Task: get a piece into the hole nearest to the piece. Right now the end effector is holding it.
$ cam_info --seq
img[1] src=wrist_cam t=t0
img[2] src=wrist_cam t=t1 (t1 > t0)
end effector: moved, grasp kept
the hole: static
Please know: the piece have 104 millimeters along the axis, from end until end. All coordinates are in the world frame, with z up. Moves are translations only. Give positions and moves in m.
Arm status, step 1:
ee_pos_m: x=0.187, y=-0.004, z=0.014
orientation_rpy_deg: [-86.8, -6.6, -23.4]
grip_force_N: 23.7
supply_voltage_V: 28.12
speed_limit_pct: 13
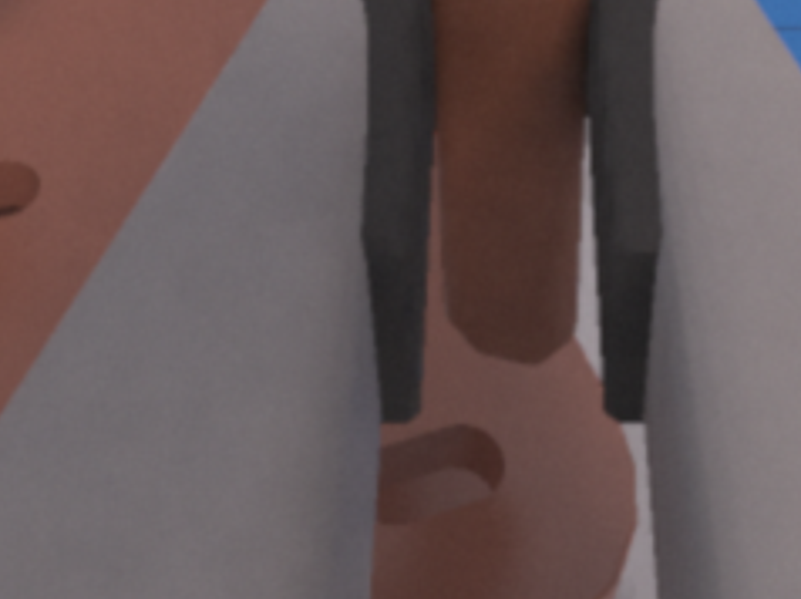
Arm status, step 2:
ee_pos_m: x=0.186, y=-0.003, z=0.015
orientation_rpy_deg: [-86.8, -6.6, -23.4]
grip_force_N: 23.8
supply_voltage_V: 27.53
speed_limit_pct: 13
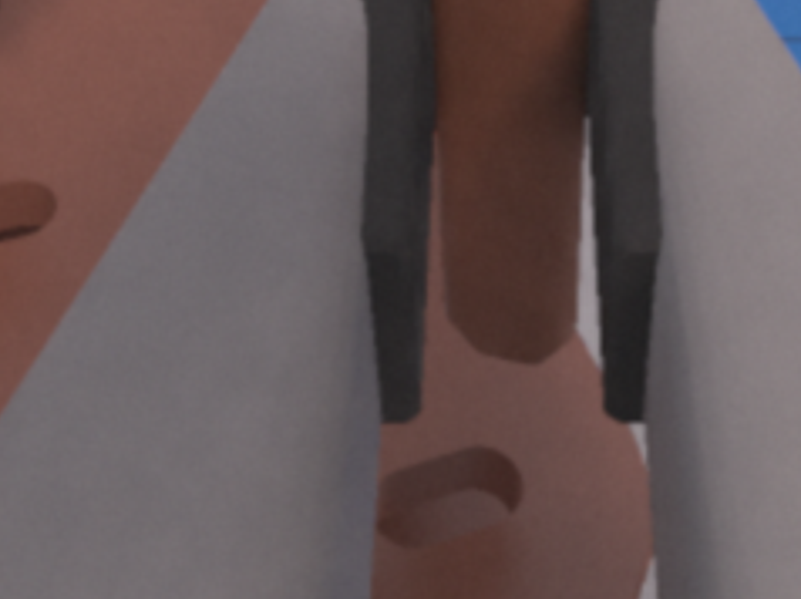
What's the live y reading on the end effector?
-0.003
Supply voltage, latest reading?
27.53 V
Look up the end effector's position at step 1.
x=0.187, y=-0.004, z=0.014
